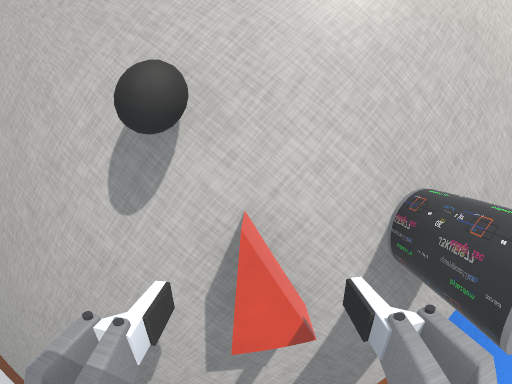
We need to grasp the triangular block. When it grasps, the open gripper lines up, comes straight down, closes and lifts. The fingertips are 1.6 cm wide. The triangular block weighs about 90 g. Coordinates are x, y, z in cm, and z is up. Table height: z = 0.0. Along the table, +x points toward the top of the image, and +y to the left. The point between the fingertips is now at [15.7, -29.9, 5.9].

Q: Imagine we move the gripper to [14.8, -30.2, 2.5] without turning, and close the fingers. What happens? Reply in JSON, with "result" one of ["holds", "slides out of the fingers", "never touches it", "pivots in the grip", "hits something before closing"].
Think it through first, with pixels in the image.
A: Open fingertips: [195, 279] and [330, 276]
Their height above the table: 2.5 cm
Way in: clear.
The fingers overlap it by 1.7 cm from their tips.
Width at the pads: 3.1 cm
Once gripped, the pads press on it about 20° from head-on.
Weight: about 90 g
Center of mass: [263, 298], 1.6 cm horizontally from the middle of where it's gripped
The pads can hold that.
Answer: {"result": "holds"}

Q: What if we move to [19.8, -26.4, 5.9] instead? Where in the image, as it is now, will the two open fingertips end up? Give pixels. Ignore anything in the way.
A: [101, 214] and [277, 213]

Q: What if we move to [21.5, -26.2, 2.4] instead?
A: [129, 173] and [269, 168]

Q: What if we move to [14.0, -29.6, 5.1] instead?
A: [176, 312] and [330, 310]

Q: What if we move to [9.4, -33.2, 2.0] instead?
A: [245, 338] and [356, 329]

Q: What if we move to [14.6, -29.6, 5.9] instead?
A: [171, 311] and [336, 309]

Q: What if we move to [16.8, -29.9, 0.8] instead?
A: [194, 240] and [321, 238]

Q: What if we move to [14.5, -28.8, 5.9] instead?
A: [157, 312] and [321, 313]

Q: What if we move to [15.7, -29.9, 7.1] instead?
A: [164, 309] and [352, 305]
